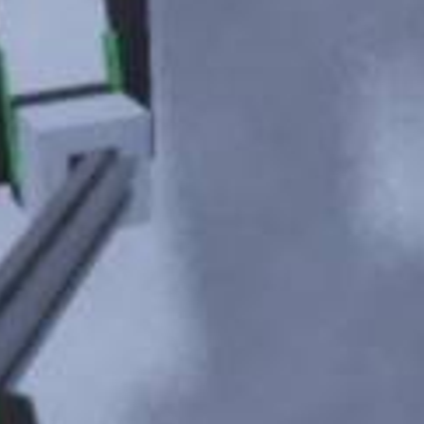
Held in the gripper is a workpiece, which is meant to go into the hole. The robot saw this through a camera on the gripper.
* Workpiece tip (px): (110, 178)
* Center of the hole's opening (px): (96, 178)
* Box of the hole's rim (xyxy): [70, 149, 122, 206]
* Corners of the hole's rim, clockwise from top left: (70, 157), (120, 149), (122, 198), (72, 206)
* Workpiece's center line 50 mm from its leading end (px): (42, 273)
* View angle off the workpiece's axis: 23°
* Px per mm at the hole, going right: 4.6
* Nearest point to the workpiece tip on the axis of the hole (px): (111, 192)
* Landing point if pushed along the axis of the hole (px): (95, 164)

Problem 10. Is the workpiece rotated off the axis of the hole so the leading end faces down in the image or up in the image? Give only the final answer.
Up

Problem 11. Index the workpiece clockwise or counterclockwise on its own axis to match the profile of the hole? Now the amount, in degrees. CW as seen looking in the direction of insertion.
Counterclockwise, 8°

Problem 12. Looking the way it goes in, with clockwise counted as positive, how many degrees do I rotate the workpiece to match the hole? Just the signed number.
-8

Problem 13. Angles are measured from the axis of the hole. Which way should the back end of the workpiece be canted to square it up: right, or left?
It should be canted right.

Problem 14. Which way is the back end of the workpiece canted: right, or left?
It's canted left.

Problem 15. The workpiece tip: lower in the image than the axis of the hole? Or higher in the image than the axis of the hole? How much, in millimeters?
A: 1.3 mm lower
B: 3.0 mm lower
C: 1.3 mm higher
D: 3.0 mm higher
D

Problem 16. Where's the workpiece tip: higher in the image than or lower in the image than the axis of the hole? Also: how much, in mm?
Higher, 3.0 mm
